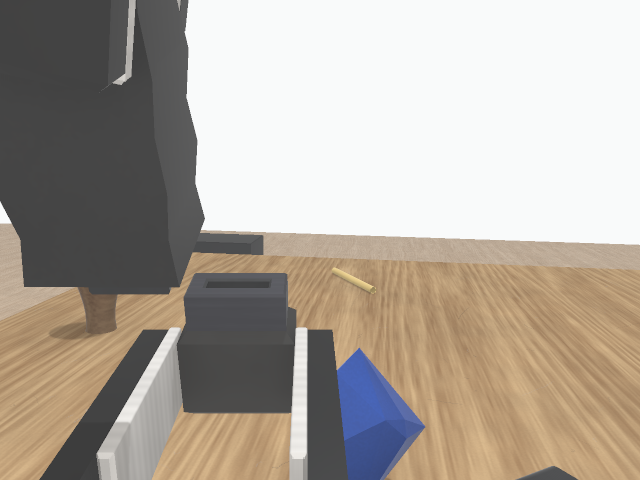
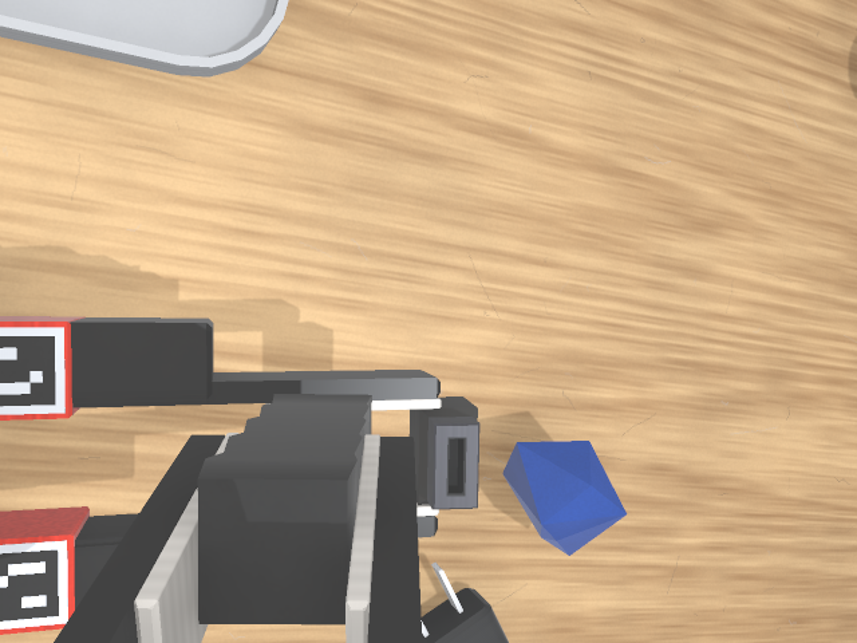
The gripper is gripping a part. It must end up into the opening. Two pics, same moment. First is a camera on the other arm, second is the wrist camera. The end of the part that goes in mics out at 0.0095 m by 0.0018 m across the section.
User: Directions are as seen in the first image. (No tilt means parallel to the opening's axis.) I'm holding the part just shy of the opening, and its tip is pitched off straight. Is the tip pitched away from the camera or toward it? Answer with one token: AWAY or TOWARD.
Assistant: AWAY
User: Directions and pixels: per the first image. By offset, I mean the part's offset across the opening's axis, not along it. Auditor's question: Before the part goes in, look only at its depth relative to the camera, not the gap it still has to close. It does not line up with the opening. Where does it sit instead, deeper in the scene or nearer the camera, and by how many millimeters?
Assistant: Nearer the camera, 22 mm
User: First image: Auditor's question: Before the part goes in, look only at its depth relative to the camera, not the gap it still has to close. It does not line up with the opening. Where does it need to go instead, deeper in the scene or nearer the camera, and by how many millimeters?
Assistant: Deeper in the scene, 22 mm
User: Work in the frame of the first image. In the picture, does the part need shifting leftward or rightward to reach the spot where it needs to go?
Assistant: It needs shifting rightward.
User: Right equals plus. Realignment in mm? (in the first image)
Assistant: 15 mm
